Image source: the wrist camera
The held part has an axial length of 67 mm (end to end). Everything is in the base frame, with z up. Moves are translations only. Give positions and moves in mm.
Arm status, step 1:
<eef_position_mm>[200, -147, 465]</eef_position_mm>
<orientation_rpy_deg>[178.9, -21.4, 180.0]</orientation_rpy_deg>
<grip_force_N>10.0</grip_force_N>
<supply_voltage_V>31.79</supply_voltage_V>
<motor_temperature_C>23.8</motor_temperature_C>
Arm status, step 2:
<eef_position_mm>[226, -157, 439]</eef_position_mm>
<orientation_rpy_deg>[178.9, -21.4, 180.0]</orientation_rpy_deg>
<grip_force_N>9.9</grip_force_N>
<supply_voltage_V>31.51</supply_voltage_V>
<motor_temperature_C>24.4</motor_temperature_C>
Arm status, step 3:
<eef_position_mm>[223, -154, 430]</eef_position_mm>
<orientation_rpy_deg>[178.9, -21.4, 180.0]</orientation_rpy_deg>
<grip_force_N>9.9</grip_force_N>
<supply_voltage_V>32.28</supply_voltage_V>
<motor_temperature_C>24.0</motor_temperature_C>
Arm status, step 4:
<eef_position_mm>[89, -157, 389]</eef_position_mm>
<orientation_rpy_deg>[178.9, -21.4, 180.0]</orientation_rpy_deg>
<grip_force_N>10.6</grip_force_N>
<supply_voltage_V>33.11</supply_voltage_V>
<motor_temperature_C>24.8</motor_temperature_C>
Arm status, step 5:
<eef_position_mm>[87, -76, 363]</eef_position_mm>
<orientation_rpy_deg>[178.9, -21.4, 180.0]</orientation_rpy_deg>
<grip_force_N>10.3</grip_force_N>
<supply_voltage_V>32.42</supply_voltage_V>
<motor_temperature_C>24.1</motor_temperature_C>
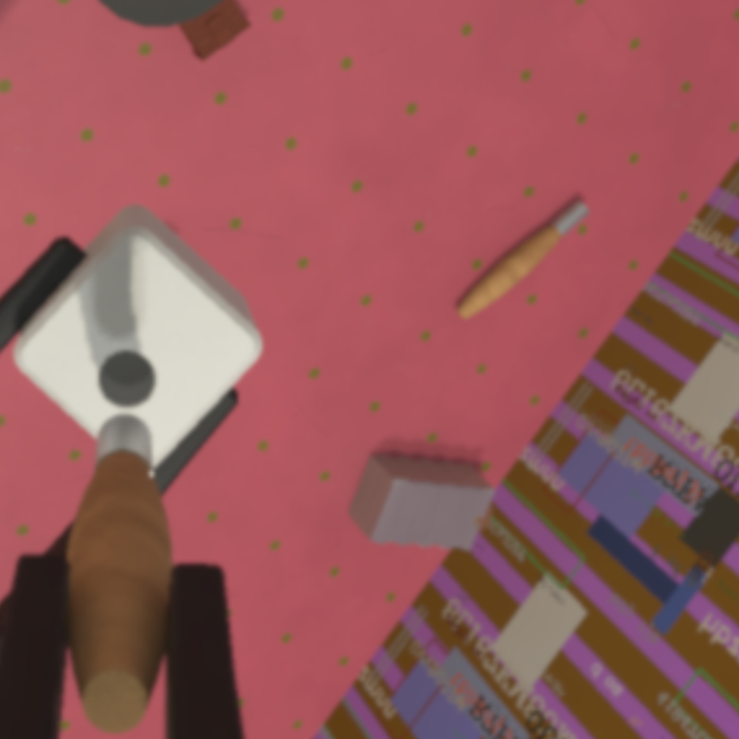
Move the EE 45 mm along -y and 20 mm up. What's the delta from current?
[0, -45, 20]
